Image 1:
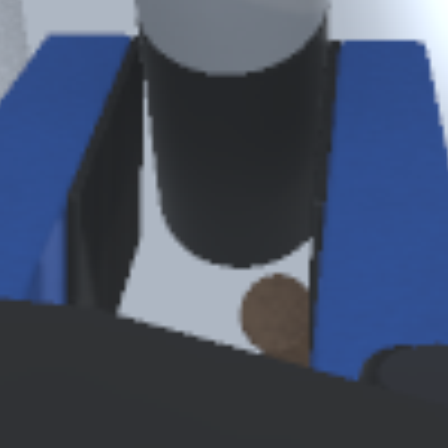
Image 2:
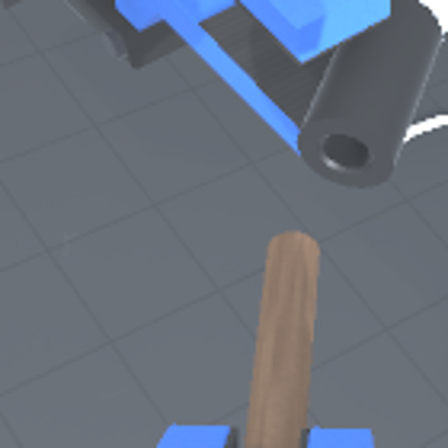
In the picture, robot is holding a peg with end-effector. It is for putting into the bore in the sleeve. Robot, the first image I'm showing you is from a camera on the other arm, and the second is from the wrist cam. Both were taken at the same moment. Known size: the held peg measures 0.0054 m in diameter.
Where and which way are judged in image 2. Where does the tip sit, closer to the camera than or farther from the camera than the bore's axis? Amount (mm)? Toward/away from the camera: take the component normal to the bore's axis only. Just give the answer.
Closer, 1 mm
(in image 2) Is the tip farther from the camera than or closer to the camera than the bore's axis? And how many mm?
Closer, 1 mm
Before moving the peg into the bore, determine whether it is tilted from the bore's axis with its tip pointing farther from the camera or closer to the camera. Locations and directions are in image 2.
Farther
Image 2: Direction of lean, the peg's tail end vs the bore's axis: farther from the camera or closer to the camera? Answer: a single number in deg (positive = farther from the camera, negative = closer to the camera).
-15
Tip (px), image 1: [276, 312]
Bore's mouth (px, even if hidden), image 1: [245, 189]
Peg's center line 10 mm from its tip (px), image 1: [306, 340]
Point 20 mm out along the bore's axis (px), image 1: [254, 333]
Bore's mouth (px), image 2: [344, 154]
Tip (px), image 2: [293, 251]
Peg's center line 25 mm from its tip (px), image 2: [275, 441]
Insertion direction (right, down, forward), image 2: [0.28, -0.71, 0.64]
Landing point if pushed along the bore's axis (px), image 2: [338, 142]
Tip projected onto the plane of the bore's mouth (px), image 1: [270, 198]
